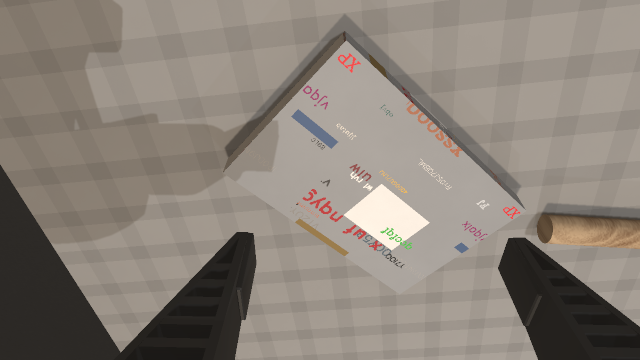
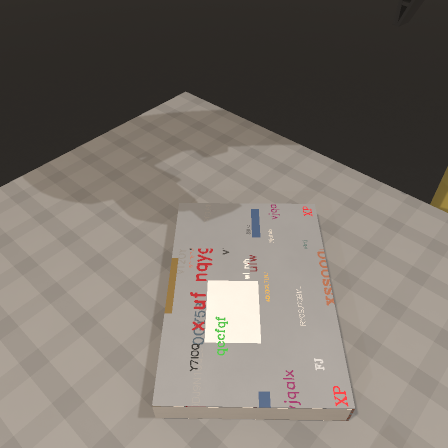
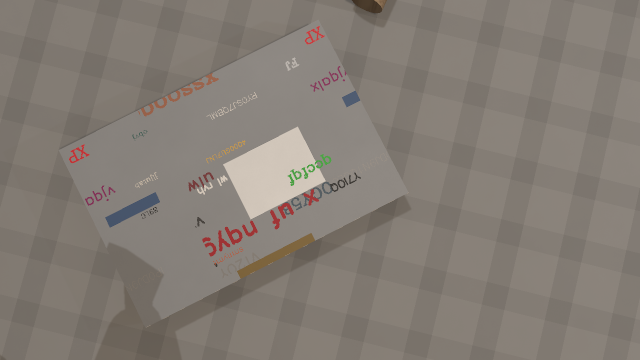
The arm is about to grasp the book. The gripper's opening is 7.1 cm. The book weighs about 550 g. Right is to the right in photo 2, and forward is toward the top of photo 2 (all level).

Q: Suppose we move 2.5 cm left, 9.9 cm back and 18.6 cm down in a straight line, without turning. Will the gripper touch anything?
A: No
